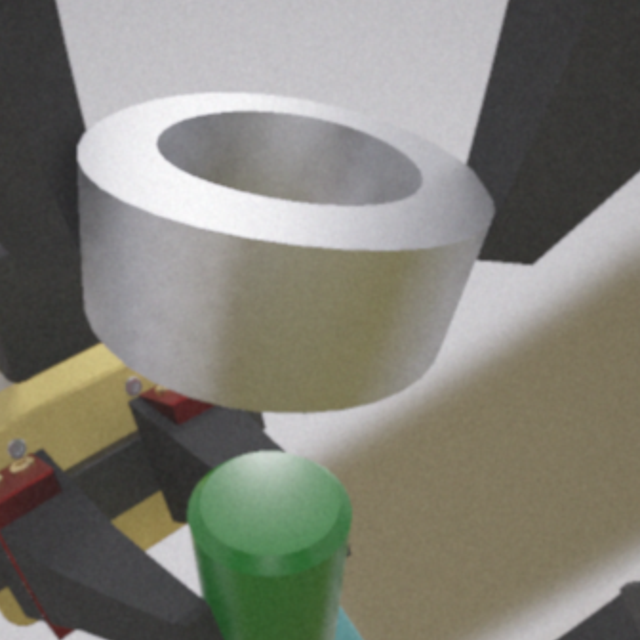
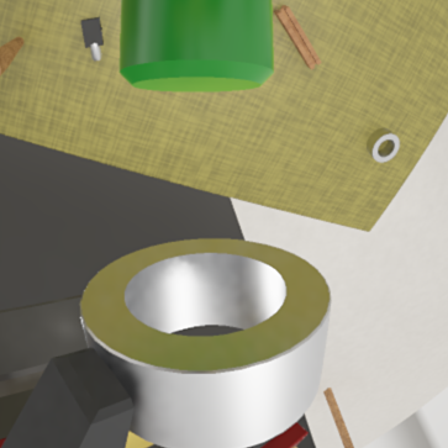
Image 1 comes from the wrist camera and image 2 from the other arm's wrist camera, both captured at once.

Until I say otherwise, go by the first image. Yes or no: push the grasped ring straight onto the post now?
No. Tilt the grasped ring's tail end 7° left and 5° farther from the camera, pivoting on its leading end. Move the grasped ring 2.1 mm closer to the camera. Then guide it straight on.
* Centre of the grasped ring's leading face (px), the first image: (267, 289)
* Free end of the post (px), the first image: (269, 499)
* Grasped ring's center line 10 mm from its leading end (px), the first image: (280, 211)
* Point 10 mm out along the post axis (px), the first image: (269, 448)
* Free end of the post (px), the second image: (196, 85)
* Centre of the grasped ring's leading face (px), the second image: (204, 287)
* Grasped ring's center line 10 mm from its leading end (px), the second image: (207, 335)
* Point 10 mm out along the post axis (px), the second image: (196, 149)
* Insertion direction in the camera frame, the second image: [0.00, -1.00, -0.06]
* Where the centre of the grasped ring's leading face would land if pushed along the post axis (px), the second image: (204, 84)
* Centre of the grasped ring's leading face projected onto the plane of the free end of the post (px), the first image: (268, 489)
